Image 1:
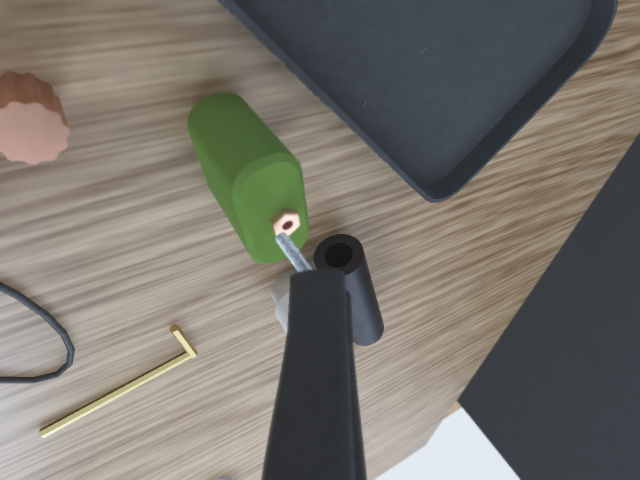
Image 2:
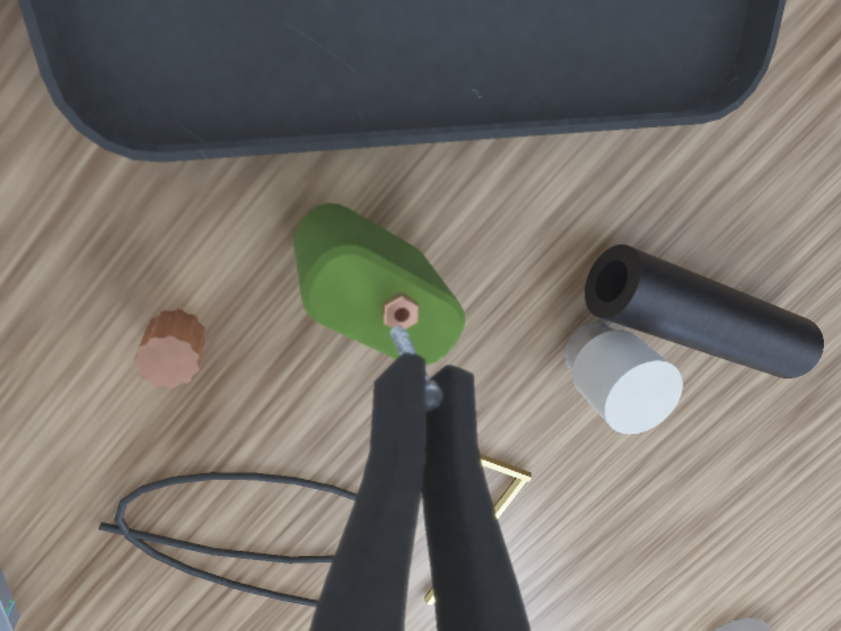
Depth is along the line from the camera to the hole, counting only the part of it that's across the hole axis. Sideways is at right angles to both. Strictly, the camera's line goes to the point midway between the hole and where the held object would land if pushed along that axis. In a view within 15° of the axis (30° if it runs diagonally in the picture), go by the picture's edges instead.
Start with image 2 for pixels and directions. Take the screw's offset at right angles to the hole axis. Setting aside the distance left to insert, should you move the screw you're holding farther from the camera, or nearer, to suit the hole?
Nearer

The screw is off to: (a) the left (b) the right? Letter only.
a

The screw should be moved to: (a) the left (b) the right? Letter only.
b

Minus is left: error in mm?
-2.8 mm
